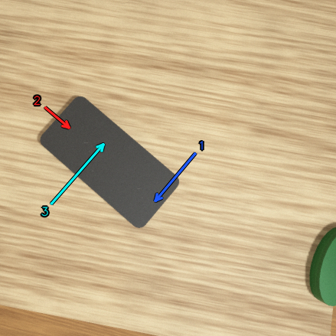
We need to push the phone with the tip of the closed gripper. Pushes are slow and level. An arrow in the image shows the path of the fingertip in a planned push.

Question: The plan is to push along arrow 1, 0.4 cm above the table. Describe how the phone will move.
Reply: It slides, and turns clockwise by about 25° (seen from above).
